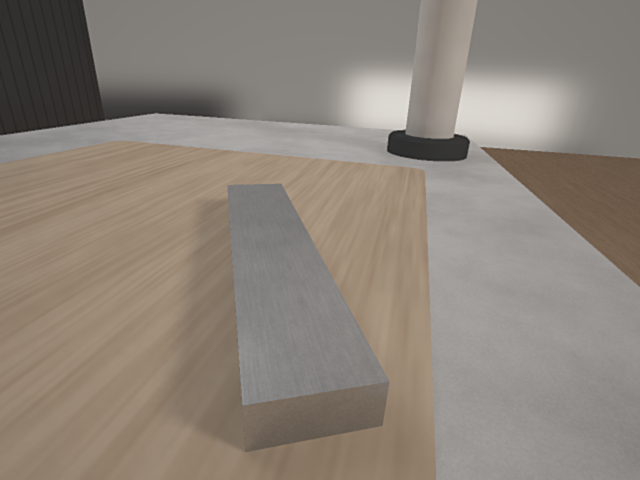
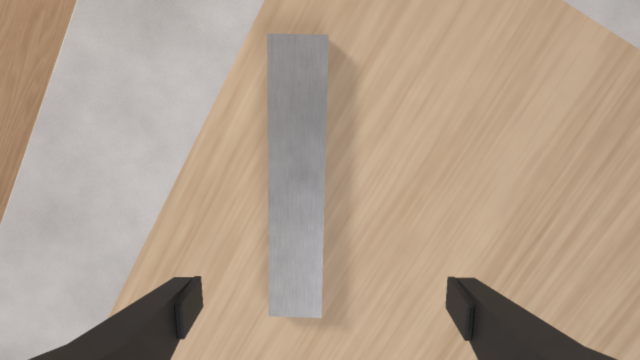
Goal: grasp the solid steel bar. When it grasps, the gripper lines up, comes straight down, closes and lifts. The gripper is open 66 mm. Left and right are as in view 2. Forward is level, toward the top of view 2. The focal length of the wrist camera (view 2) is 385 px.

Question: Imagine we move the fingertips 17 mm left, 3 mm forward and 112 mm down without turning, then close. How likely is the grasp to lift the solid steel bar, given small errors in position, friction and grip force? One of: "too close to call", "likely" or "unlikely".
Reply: unlikely

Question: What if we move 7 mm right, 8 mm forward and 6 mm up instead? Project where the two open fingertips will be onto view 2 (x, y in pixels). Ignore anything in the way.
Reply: [222, 274] and [484, 274]

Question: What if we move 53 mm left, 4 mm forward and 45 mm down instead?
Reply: [100, 224] and [271, 224]

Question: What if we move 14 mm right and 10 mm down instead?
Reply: [260, 275] and [483, 275]

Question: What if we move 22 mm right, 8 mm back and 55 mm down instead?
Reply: [296, 245] and [456, 246]
